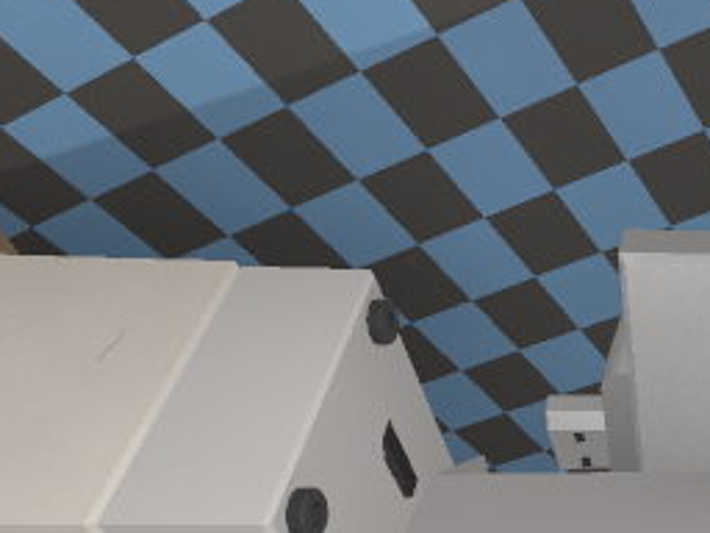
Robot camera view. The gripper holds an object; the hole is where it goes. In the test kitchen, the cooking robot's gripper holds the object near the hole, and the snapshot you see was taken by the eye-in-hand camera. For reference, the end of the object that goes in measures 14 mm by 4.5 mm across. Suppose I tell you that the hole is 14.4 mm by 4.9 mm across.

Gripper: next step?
Twist the object 5 degrees clockwise, as seen from its back end. Move the object 4.5 mm toward the bottom of the picture and 17.3 mm further from the camera. Then guide it straight in.
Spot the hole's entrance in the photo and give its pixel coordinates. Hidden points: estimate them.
(399, 464)
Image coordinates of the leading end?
(554, 437)
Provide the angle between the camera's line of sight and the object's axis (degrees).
78 degrees
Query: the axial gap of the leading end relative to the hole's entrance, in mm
28.5 mm
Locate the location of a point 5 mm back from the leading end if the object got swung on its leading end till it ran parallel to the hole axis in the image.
(589, 437)
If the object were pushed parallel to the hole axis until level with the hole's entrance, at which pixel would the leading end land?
(350, 434)
